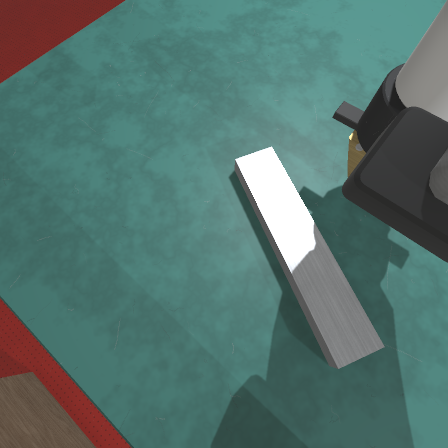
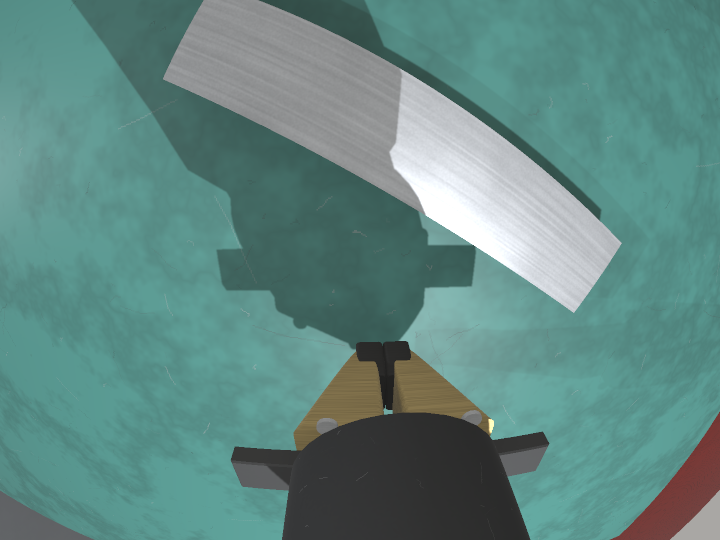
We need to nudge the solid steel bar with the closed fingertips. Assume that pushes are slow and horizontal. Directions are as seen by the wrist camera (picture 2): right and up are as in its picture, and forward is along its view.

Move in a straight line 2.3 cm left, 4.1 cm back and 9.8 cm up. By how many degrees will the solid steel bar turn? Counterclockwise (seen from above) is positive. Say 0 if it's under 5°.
-20
